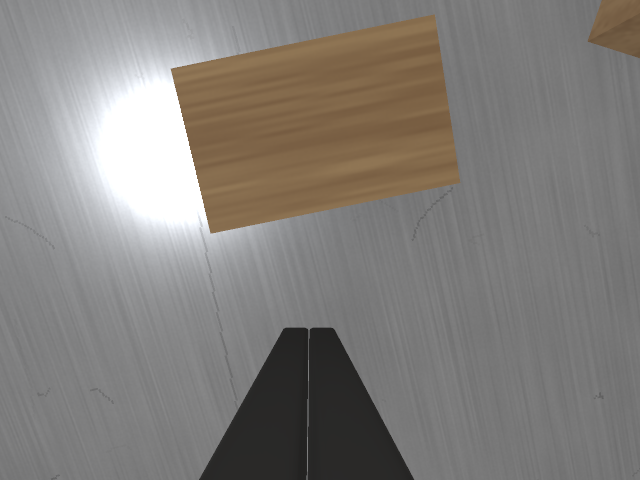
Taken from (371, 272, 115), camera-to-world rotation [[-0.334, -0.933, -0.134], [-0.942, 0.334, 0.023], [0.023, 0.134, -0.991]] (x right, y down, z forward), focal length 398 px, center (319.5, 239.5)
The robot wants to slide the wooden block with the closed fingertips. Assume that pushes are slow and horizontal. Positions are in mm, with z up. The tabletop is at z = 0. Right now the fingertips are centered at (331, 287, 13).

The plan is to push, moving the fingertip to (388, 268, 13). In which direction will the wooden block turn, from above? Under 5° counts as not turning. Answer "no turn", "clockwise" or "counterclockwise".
clockwise

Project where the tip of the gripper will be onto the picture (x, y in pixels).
(300, 113)

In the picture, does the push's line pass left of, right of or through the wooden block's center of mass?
Left of it

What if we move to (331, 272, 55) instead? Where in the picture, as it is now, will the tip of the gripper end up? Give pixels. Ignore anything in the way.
(390, 419)

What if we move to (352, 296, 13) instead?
(246, 287)

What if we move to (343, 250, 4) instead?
(414, 252)

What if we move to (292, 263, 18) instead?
(439, 455)

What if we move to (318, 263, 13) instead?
(407, 359)
